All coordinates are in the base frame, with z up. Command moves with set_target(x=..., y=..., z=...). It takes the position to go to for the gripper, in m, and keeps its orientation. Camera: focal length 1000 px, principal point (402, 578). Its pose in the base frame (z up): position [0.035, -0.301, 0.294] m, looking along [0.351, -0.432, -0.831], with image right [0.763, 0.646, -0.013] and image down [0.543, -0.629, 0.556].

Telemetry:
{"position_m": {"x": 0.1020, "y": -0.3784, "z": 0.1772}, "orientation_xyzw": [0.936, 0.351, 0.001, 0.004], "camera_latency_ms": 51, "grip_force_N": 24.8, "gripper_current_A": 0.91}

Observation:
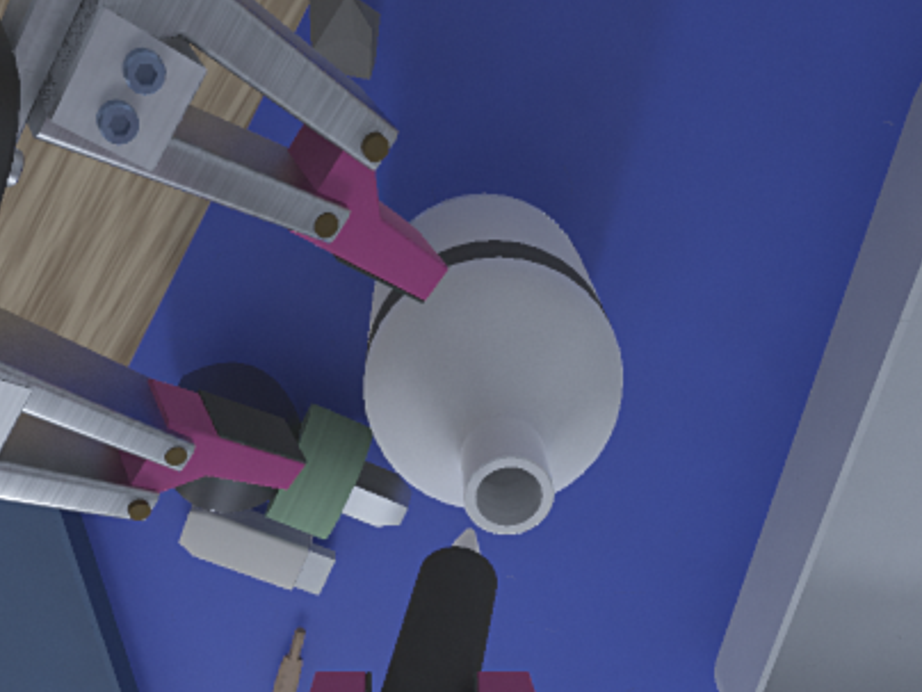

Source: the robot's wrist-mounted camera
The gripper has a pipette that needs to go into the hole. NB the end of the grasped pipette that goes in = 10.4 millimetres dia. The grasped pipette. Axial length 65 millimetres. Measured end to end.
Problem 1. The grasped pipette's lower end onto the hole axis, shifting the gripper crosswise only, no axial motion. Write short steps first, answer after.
Now at {"x": 0.1020, "y": -0.3784, "z": 0.1772}
Move by {"x": 0.0025, "y": 0.0092, "z": 0.0000}
x: 0.1020 + 0.0025 = 0.1045
y: -0.3784 + 0.0092 = -0.3692
z: 0.1772 + 0.0000 = 0.1772
Final answer: set_target(x=0.1045, y=-0.3692, z=0.1772)
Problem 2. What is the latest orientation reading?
[0.936, 0.351, 0.001, 0.004]
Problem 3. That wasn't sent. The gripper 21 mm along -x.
set_target(x=0.0810, y=-0.3784, z=0.1772)
